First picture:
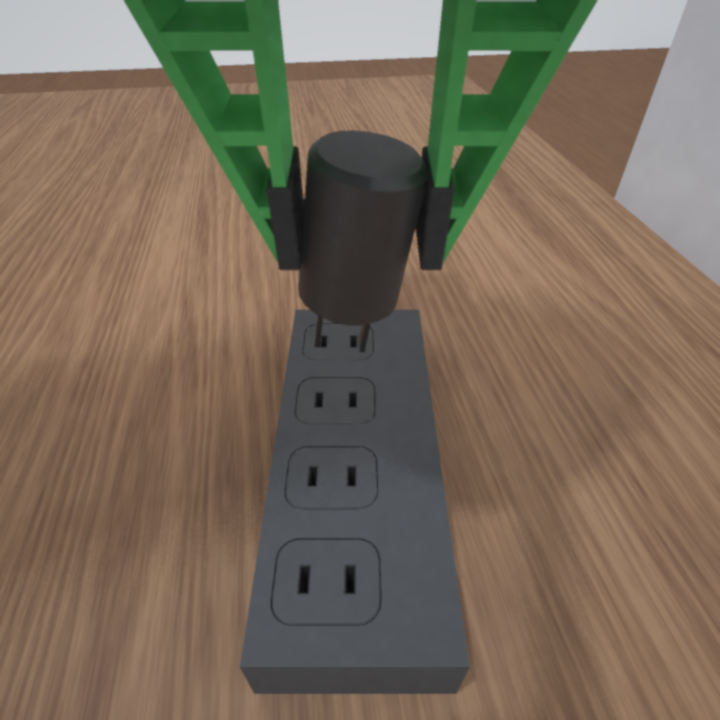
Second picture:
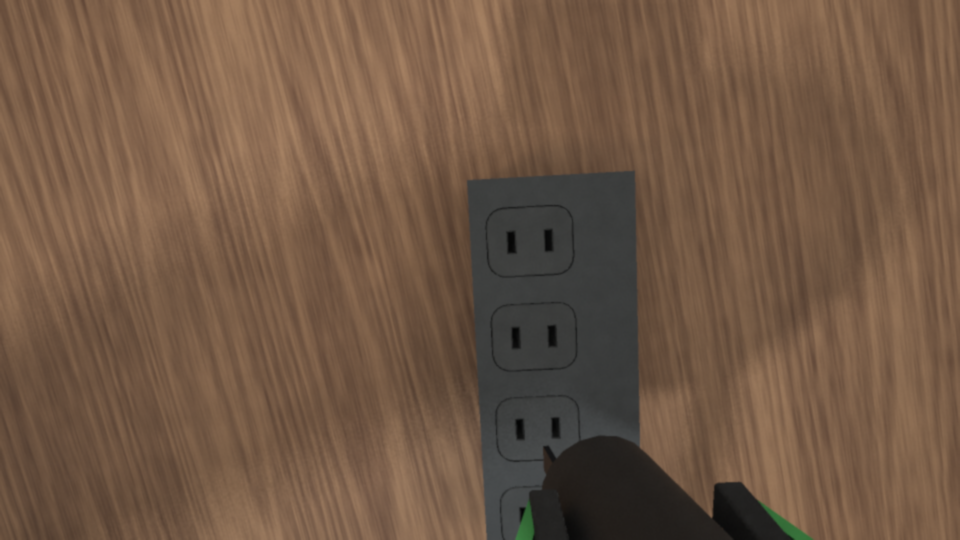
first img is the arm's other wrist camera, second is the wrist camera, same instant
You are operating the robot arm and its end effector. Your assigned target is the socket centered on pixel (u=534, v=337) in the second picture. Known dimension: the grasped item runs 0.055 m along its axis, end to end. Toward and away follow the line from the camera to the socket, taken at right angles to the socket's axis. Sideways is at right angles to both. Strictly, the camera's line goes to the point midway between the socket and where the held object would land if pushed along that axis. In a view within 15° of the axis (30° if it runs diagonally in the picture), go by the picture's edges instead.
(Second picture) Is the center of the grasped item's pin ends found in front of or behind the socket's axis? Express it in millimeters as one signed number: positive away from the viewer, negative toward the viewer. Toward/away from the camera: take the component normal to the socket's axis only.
19.2
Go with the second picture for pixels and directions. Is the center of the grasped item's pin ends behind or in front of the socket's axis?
Behind
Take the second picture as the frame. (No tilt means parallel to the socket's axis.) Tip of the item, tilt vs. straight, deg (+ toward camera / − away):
3°
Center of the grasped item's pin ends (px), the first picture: (339, 343)
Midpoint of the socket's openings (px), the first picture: (335, 399)
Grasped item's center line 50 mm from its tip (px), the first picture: (366, 173)
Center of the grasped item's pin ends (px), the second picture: (570, 454)
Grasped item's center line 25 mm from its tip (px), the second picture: (612, 517)
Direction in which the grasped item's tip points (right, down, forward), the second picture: [-0.13, -0.10, 0.99]
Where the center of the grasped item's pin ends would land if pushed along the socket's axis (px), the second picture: (545, 389)
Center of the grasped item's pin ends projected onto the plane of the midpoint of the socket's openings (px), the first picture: (343, 440)
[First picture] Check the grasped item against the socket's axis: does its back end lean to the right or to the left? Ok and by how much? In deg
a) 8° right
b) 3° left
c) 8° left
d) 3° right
a
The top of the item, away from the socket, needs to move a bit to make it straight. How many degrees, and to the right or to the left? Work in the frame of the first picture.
8° to the left
